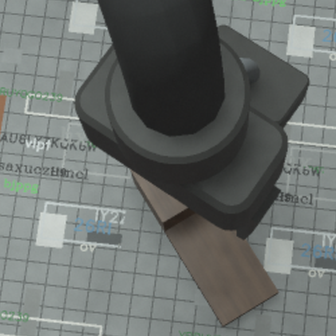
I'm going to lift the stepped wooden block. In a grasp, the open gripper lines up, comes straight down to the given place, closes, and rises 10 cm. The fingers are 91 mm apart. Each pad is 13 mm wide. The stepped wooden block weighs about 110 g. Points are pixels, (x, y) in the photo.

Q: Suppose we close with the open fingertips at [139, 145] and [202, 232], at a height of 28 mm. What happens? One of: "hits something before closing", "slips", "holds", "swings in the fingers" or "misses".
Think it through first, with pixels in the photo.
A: Way in: clear.
The fingers overlap it by 18 mm from their tips.
Width at the pads: 53 mm
Once gripped, the pads press on it head-on.
Weight: about 110 g
Center of mass: [189, 208], 22 mm horizontally from the middle of where it's gripped
The pads can hold that.
Answer: holds
